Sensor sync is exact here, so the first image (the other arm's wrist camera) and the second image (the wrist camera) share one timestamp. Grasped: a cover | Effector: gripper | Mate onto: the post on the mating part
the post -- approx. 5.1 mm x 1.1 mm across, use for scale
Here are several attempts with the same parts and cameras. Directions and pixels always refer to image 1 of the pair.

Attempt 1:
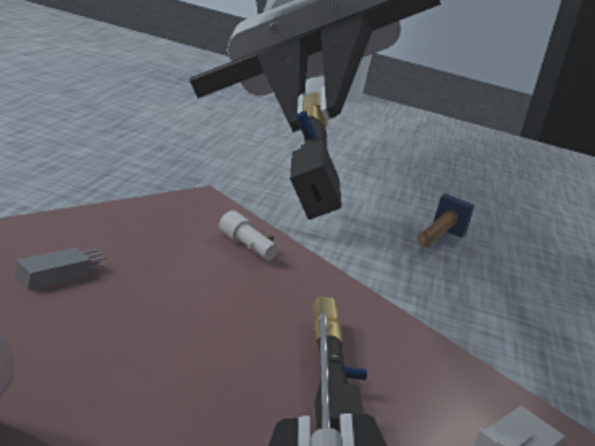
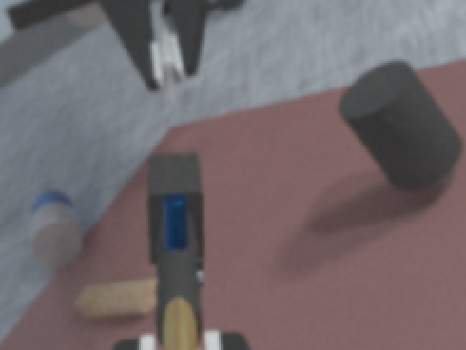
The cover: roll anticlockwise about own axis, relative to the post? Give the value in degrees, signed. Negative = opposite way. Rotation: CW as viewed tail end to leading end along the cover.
-20
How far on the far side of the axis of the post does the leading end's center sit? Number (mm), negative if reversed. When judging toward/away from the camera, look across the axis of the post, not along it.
-1.7
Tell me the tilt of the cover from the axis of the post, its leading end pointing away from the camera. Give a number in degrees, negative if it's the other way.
-1
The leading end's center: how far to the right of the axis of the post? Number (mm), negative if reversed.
-1.1
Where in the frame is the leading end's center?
(316, 193)
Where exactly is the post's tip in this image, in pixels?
(323, 323)
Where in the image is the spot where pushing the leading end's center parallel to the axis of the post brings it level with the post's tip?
(317, 316)
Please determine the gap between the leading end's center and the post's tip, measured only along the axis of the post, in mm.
57.5

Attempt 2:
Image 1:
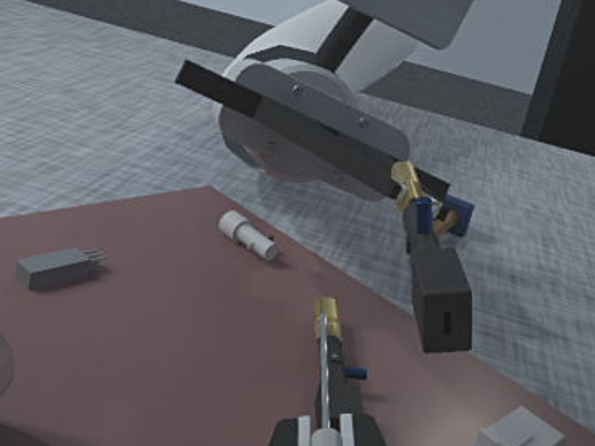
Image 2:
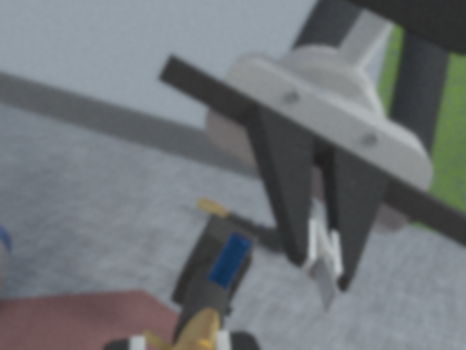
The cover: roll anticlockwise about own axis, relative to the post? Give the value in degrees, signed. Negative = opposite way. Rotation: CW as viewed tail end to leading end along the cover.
-1
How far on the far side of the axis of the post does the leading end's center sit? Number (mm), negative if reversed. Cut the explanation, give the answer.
5.8
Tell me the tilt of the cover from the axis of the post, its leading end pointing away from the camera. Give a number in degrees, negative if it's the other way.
-2
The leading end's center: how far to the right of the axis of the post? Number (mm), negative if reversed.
25.1
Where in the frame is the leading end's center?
(447, 323)
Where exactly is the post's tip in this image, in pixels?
(323, 323)
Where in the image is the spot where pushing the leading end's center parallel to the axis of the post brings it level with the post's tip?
(449, 327)
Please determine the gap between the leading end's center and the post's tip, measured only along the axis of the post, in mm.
1.5

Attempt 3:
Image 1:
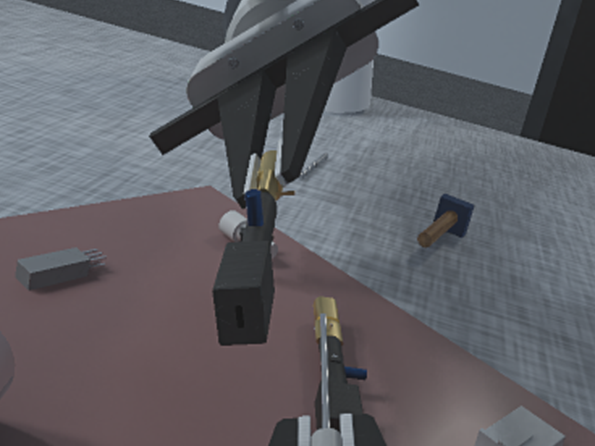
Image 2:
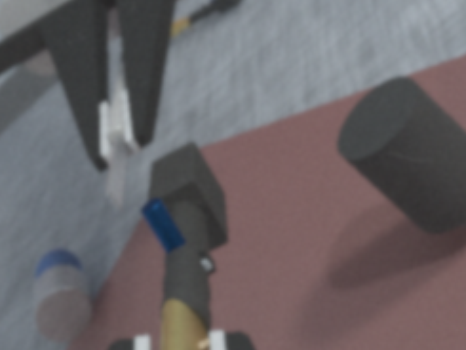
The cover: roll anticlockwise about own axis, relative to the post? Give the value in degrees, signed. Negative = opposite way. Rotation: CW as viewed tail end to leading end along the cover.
-2
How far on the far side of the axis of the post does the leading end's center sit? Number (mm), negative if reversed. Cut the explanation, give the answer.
3.6
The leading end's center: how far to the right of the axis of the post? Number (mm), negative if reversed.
-17.3
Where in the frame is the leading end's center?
(239, 316)
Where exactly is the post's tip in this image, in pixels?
(323, 323)
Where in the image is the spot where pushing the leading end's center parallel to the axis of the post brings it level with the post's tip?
(236, 335)
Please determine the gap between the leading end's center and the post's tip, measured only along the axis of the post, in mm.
6.3

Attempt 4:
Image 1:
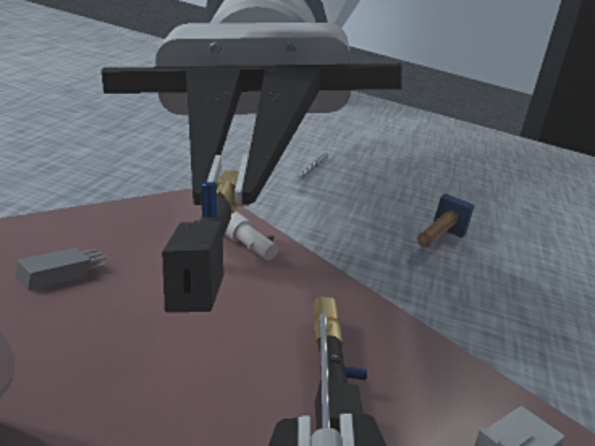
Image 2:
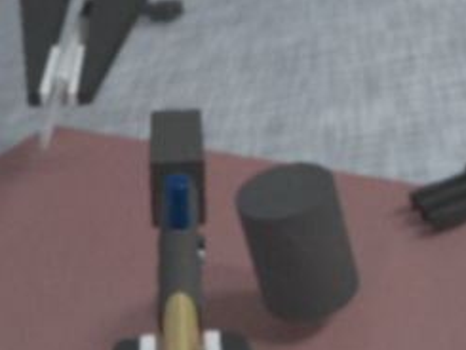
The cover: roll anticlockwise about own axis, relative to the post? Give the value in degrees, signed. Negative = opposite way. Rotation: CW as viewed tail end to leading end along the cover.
1
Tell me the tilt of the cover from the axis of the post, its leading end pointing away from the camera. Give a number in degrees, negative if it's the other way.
-10
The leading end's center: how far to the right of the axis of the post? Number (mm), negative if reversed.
-29.2
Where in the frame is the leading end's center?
(187, 281)
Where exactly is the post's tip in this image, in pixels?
(323, 323)
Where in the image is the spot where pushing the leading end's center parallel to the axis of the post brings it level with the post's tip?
(177, 314)
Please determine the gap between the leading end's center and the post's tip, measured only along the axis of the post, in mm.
12.0
